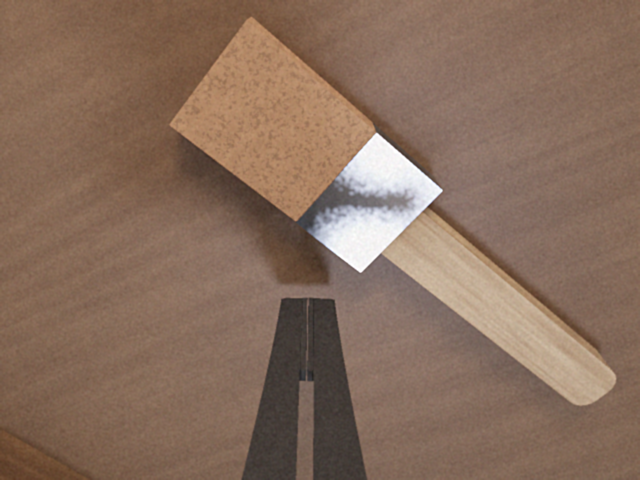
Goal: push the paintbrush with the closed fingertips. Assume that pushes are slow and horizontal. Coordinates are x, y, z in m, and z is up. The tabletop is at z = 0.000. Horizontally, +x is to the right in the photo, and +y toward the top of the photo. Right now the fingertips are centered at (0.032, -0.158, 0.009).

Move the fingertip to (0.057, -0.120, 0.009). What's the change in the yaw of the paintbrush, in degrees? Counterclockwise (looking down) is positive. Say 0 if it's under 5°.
-18
